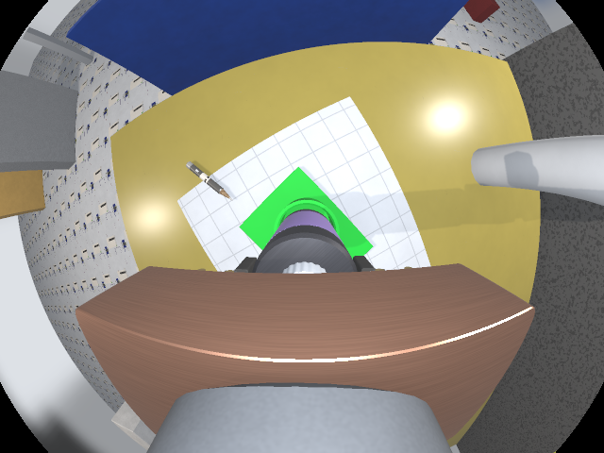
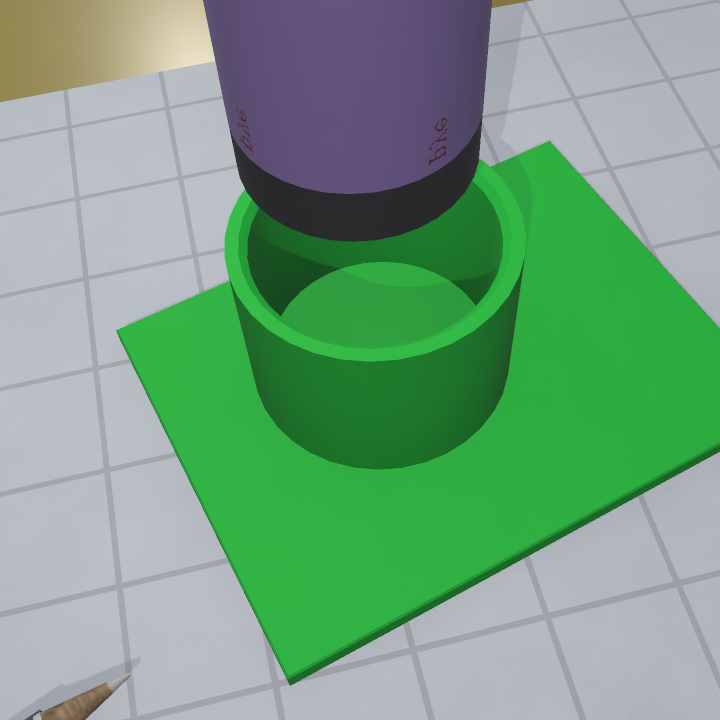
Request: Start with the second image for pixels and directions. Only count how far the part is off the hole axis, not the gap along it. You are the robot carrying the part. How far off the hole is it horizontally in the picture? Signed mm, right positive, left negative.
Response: -2.7 mm

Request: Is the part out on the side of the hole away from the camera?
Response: Yes

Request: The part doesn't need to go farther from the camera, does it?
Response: No, it doesn't.
